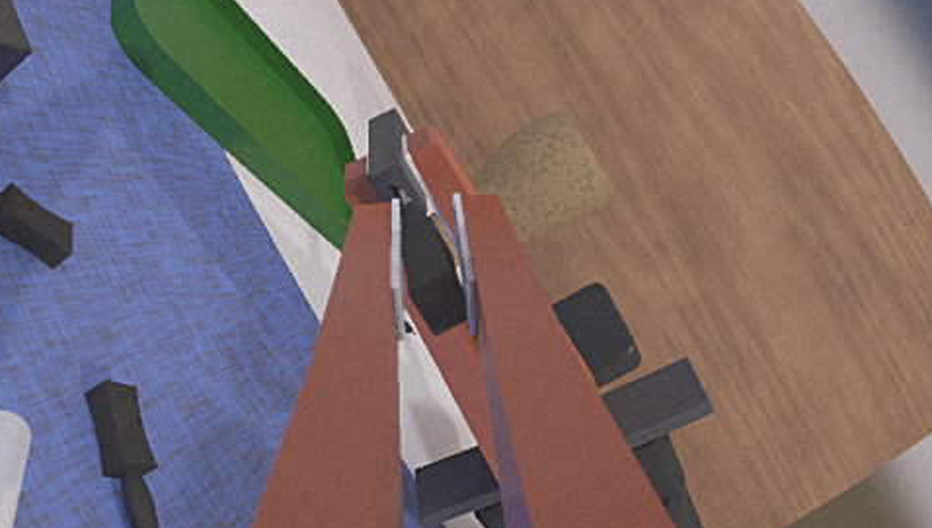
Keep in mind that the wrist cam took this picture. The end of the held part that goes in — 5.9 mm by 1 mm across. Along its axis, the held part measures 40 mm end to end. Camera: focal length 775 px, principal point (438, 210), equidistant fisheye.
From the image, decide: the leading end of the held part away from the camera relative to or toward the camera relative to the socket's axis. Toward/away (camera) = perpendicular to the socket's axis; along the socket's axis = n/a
Toward
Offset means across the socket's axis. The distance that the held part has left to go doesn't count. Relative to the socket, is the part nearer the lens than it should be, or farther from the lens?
Nearer
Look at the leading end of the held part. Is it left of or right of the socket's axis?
Right
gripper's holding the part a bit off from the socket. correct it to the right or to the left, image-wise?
to the left
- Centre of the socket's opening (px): (398, 196)
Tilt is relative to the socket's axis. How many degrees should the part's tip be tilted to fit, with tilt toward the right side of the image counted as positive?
5.9°
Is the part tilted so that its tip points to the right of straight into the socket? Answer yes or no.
no
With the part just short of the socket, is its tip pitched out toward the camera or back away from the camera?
Back away from the camera
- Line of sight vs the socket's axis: 28.3 deg
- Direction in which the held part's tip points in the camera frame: [-0.18, -0.44, 0.88]
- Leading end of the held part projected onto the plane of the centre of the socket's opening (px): (406, 190)
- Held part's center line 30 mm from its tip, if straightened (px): (414, 281)
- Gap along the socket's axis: 0.0037 m
